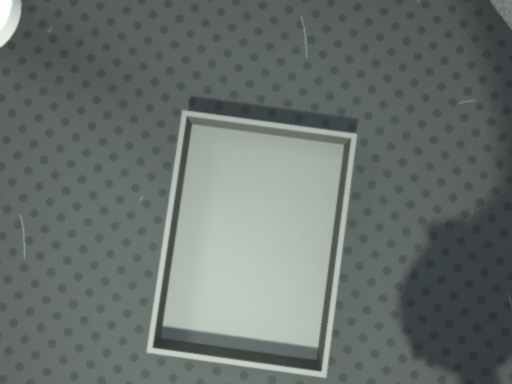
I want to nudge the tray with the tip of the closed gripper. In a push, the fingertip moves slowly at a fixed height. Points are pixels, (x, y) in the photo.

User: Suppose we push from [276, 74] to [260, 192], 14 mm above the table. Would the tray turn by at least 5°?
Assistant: No.
